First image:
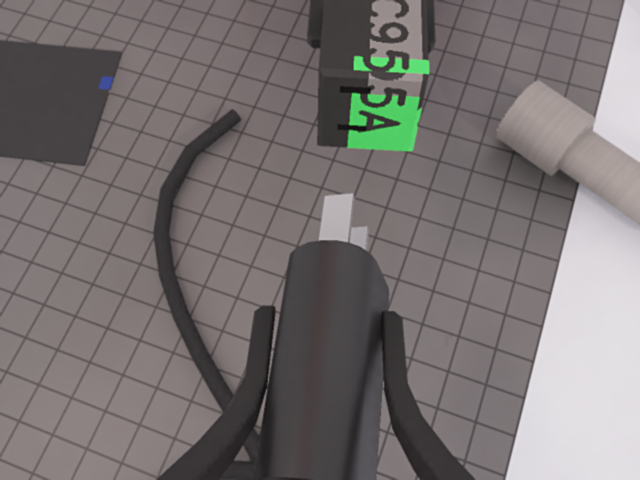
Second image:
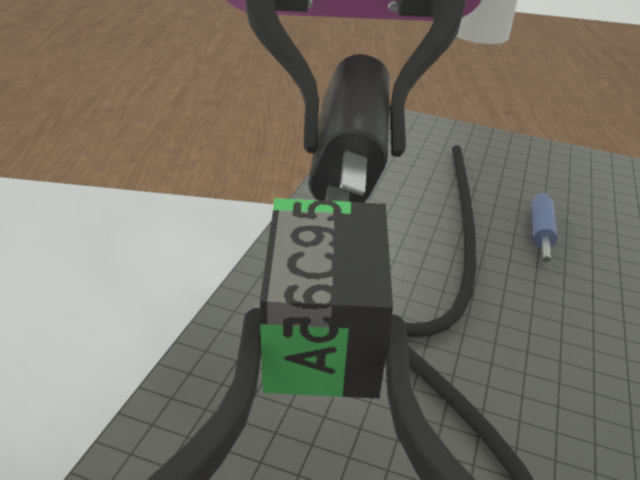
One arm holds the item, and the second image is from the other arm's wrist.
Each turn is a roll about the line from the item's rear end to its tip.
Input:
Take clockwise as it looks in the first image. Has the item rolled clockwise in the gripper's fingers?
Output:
no
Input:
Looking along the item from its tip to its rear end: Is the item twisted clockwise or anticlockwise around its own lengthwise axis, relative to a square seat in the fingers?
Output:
clockwise
